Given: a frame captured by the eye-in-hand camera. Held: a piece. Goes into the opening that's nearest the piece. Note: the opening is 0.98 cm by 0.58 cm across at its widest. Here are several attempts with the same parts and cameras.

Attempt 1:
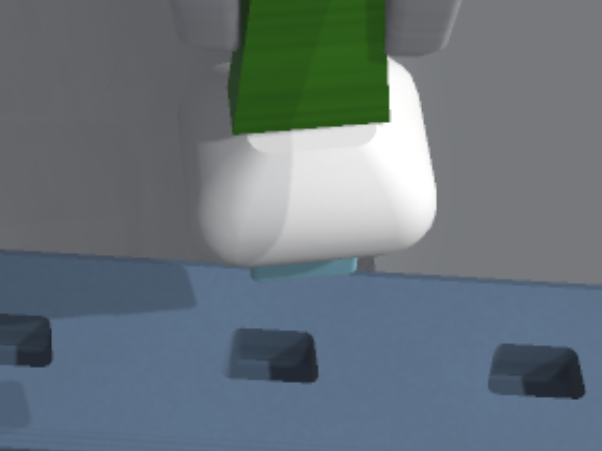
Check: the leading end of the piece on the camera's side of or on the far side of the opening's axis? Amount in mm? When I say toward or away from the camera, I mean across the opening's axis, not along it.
0.9 mm to the camera's side
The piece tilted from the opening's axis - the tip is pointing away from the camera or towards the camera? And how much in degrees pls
0 degrees
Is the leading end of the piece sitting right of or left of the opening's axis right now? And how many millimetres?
2.5 mm right
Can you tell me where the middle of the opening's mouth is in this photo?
(271, 355)
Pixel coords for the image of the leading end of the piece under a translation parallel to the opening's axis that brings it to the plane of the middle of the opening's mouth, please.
(295, 363)

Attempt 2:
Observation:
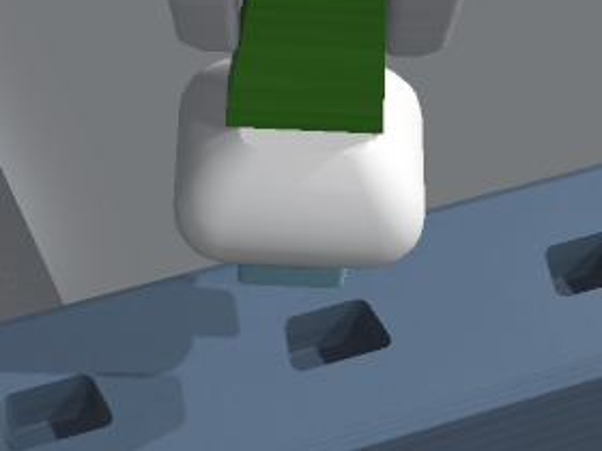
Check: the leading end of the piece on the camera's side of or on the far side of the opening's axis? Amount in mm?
0.3 mm to the far side
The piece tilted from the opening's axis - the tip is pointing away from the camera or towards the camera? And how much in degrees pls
0 degrees
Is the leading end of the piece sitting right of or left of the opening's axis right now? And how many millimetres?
4.7 mm left
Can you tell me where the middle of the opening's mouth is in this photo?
(333, 333)
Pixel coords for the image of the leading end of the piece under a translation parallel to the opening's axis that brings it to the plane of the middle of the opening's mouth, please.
(284, 324)
